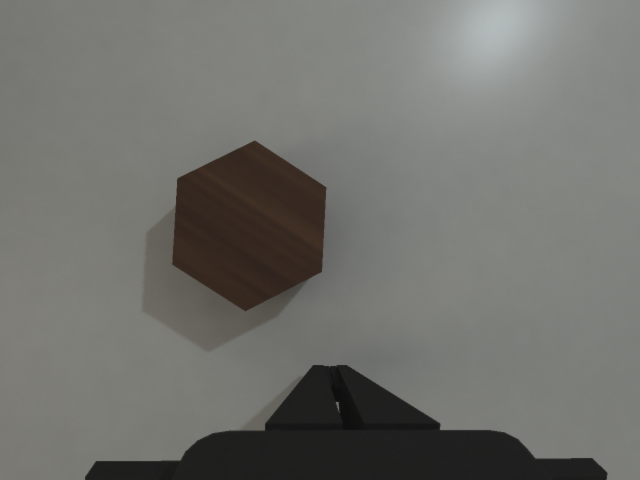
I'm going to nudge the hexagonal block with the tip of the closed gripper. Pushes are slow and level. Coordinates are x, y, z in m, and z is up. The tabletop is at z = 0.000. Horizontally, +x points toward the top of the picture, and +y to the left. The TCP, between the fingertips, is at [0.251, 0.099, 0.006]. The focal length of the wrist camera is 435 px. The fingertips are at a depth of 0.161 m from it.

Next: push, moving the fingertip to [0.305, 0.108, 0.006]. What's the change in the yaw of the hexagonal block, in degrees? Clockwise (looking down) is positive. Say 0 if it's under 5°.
-27

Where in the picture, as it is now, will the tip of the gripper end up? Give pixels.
[305, 226]

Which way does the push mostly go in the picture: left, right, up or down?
up
